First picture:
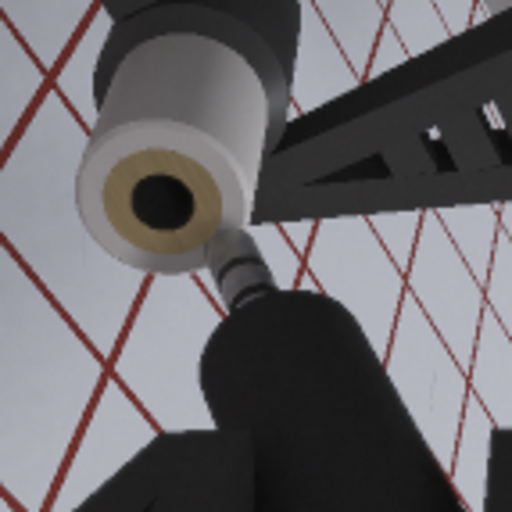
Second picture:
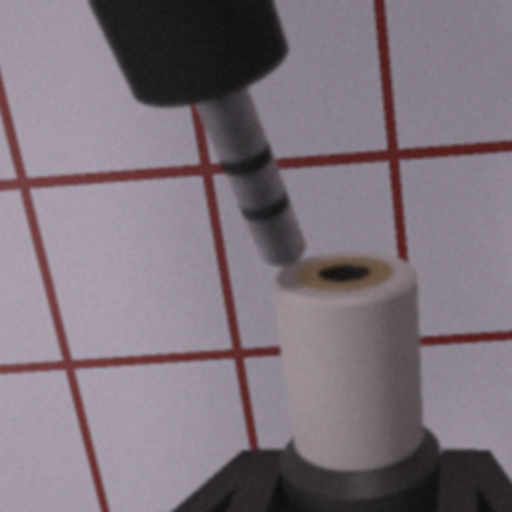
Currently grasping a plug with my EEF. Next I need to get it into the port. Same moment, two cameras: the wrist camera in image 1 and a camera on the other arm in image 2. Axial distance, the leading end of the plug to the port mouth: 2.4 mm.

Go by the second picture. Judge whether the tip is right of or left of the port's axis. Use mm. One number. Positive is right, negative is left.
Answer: -4
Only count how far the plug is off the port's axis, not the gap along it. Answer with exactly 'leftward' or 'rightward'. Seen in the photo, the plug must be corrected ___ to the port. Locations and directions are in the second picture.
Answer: rightward
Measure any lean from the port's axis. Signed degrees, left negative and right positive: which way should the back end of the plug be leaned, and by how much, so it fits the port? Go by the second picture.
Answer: +12°
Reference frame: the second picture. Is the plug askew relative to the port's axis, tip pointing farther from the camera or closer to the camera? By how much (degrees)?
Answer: Farther, 14°
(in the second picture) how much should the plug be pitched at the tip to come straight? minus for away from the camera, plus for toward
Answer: +14°
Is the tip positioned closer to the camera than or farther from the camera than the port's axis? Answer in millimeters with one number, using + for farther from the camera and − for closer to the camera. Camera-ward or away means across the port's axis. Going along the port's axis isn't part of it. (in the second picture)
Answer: -2
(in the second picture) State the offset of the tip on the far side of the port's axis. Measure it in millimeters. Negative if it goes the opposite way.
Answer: -2
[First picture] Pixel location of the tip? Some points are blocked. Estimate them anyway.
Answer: [228, 247]
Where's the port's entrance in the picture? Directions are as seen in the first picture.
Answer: [162, 202]
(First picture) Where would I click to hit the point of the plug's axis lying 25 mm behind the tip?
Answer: [336, 475]
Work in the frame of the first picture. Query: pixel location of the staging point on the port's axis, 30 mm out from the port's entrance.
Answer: [85, 485]
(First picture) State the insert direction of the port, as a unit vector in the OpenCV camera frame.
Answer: [-0.05, -0.58, 0.81]
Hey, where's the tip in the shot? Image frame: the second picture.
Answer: [286, 257]
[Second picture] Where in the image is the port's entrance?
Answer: [344, 273]
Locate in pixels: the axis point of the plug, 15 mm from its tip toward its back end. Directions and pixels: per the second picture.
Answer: [204, 51]
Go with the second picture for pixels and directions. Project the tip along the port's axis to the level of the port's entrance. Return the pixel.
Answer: [290, 287]
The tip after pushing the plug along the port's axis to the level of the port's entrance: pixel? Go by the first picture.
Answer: [231, 230]
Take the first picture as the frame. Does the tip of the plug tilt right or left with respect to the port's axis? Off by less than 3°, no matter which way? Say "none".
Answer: Left
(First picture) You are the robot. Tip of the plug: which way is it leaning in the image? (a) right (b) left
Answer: b
